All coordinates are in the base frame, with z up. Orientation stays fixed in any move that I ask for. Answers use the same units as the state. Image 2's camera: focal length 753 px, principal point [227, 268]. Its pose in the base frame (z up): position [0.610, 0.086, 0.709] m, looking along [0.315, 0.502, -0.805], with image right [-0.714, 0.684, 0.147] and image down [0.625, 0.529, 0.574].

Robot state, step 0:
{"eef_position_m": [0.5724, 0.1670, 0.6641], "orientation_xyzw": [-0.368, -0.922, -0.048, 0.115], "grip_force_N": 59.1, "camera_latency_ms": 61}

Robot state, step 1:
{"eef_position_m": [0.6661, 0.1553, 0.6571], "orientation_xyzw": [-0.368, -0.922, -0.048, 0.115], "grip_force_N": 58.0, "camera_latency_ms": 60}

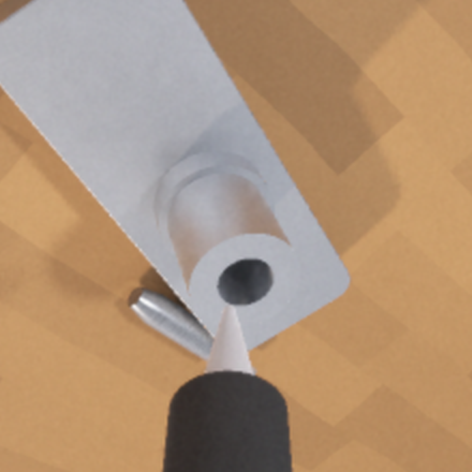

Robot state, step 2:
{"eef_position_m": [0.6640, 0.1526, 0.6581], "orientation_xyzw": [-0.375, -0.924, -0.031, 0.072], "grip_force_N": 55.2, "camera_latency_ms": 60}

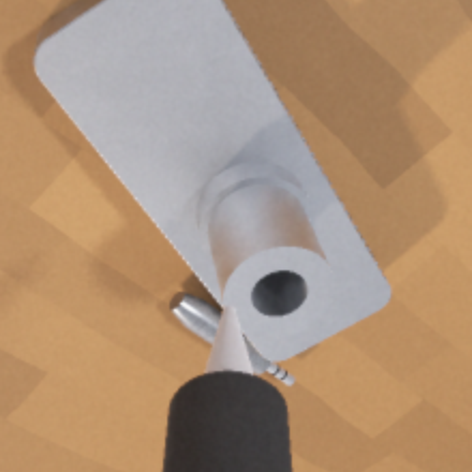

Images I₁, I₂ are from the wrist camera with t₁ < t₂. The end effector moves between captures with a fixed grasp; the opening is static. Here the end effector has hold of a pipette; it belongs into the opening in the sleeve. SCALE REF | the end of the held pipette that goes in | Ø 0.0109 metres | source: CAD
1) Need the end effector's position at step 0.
[0.5724, 0.1670, 0.6641]
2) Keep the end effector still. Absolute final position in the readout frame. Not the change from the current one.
[0.6640, 0.1526, 0.6581]
